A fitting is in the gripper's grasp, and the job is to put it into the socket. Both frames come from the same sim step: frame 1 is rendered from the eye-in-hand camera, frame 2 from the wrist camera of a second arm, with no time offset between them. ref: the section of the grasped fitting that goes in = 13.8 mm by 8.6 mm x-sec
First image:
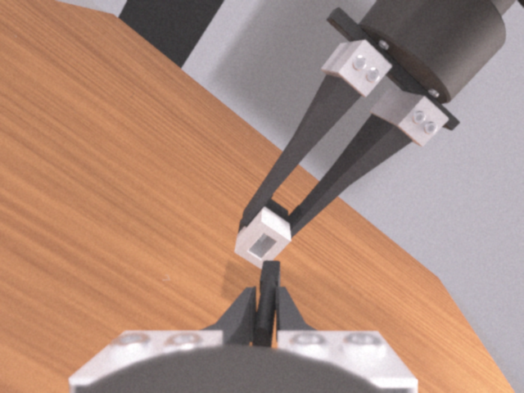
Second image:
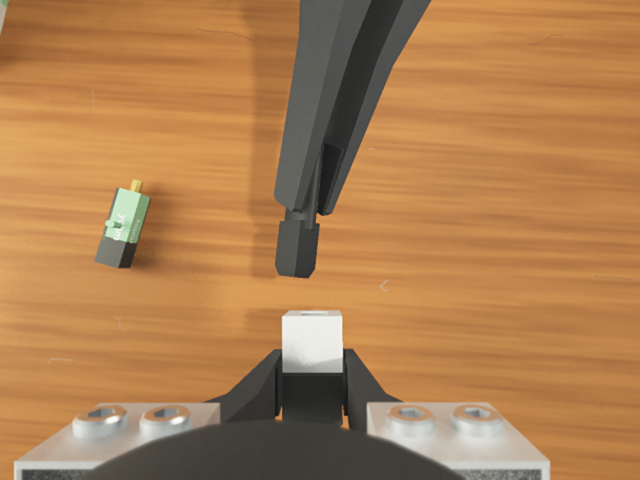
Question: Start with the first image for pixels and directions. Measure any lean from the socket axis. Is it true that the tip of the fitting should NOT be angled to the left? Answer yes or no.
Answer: no

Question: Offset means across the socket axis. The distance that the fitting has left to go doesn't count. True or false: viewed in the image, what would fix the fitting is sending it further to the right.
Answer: False

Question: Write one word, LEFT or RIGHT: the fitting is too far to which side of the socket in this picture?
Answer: RIGHT

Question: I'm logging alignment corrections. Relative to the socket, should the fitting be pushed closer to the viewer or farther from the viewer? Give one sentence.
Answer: It should be pushed closer to the viewer.

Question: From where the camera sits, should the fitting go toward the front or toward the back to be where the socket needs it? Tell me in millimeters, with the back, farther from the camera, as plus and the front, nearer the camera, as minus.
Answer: -5 mm

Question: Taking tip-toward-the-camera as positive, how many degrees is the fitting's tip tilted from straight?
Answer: -4.0 degrees

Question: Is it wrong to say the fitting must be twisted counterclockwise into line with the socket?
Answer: Yes

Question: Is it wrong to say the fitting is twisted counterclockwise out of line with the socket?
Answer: No
